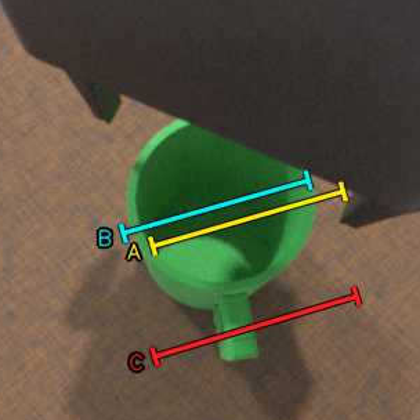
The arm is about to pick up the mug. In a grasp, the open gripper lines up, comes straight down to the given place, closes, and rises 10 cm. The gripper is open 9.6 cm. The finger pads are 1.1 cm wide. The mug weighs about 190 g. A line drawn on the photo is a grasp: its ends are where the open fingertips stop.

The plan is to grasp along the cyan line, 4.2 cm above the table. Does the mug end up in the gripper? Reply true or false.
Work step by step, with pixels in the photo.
Open fingertips: [123, 233] and [308, 180]
Way in: clear.
The fingers overlap it by 3.4 cm from their tips.
Width at the pads: 7.6 cm
Once gripped, the pads press on it about 10° from head-on.
Weight: about 190 g
Center of mass: [214, 239], 1.4 cm horizontally from the middle of where it's gripped
The pads can hold that.
Answer: true
